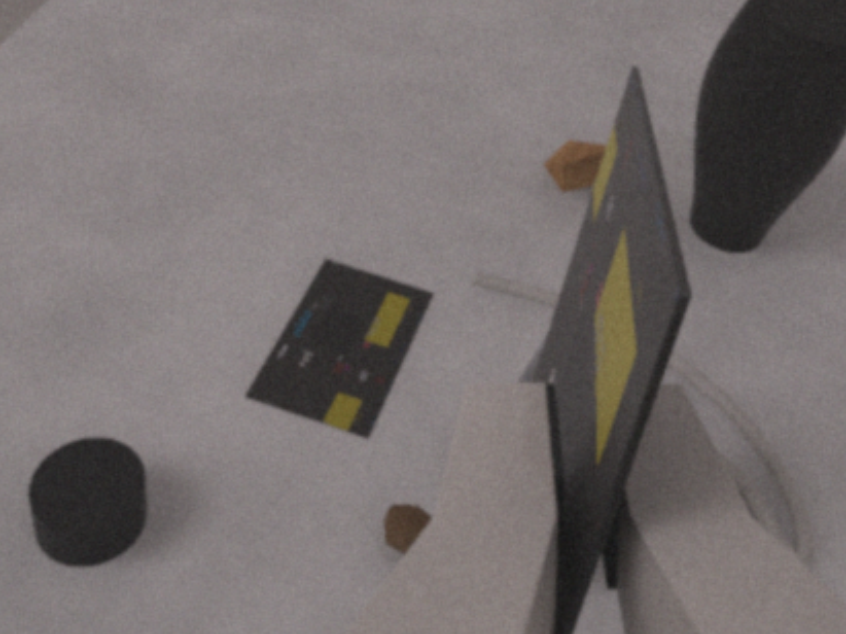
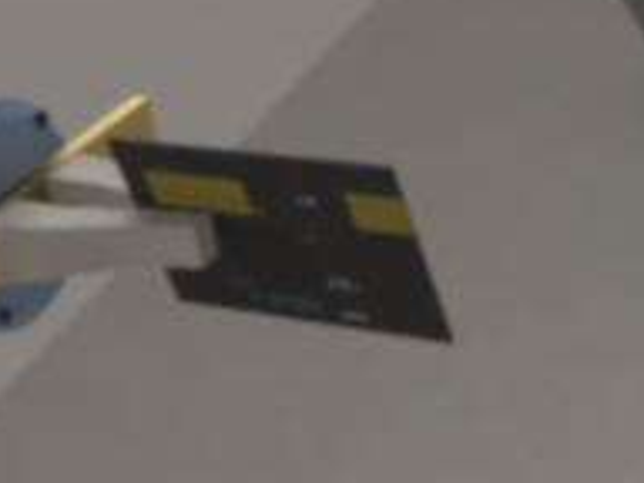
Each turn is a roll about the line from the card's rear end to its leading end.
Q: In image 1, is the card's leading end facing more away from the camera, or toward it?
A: Away
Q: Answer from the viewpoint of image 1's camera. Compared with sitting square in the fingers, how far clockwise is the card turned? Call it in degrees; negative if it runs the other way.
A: 15
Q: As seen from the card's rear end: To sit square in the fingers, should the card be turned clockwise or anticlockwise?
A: Anticlockwise
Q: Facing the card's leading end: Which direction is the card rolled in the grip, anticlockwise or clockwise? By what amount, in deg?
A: Anticlockwise, 15°
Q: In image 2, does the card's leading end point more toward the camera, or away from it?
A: Toward
